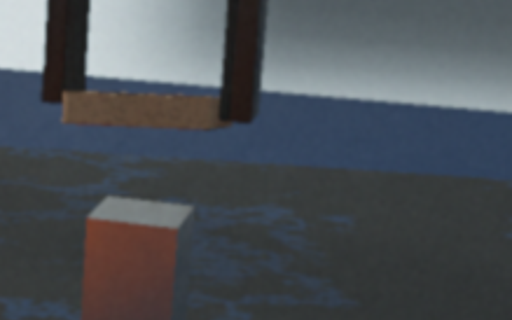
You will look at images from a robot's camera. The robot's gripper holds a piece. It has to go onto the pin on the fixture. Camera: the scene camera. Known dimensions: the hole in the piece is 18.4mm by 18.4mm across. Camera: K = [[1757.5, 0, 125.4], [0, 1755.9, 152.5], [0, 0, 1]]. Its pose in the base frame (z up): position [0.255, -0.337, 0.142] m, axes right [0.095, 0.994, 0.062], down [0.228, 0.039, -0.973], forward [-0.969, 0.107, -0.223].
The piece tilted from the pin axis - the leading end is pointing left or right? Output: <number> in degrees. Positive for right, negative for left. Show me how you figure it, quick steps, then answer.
Leading end at x=149, y=125
10 mm back along its center line: x=151, y=70
If it were straight, that would be at x=153, y=71
The difference has a component of 1.5 px left
At about 5.5 px/mm, that's 1.5 / 5.5 = 0.3 mm
Its top leans asin(0.3 / 10) = 2° that way, so its leading end points right
Answer: 2
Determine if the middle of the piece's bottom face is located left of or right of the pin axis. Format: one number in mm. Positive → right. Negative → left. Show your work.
Leading end at x=149, y=125, pin at x=141, y=211
Gap along the axis ≈ 16.7 mm
Pushed straight on, it lands at x=143, y=213
Its miss has a component of 2.2 px right
Scale that way ≈ 5.4 px/mm
Offset = 2.2 / 5.4 = 0.4 mm
Answer: 0.4
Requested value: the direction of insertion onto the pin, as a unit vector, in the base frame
[0.00, 0.00, -1.00]
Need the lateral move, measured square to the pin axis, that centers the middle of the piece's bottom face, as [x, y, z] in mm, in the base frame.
[-1.3, -0.2, 0.0]
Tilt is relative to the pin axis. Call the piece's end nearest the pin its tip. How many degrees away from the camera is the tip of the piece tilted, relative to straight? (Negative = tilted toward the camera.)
-10°
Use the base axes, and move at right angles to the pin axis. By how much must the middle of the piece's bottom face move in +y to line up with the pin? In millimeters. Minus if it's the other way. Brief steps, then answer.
Move right ≈ -0.4 mm, along [0.12, 0.99, 0.00]
Move away from the camera ≈ 1.3 mm, along [-0.99, 0.12, 0.00]
y: -0.4 × 0.99 + 1.3 × 0.12 = -0.2 mm
Answer: -0.2
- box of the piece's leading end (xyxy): [60, 120, 233, 130]
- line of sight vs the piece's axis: 88°
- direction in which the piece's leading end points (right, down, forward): [-0.04, 1.00, 0.05]
